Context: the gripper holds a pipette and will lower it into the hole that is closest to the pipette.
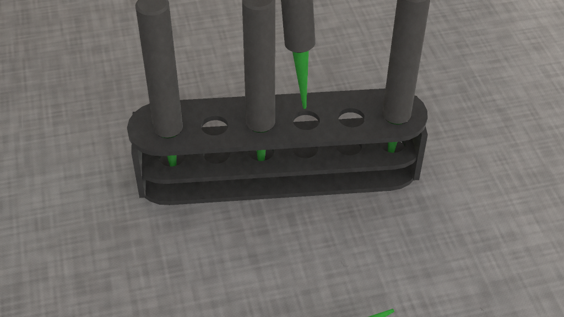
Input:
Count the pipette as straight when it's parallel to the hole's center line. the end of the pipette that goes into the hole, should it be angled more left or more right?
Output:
left
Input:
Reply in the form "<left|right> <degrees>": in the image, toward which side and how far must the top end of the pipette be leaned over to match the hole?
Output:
right 5
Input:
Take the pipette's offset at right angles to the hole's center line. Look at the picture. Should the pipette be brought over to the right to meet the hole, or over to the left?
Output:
right
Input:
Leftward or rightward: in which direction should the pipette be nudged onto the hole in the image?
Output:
Rightward
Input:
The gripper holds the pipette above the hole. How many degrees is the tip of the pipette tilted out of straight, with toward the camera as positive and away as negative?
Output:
+6°
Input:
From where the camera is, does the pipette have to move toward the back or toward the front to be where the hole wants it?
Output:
front
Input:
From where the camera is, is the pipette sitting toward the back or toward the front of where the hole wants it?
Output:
back
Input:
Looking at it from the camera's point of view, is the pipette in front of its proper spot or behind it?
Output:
behind
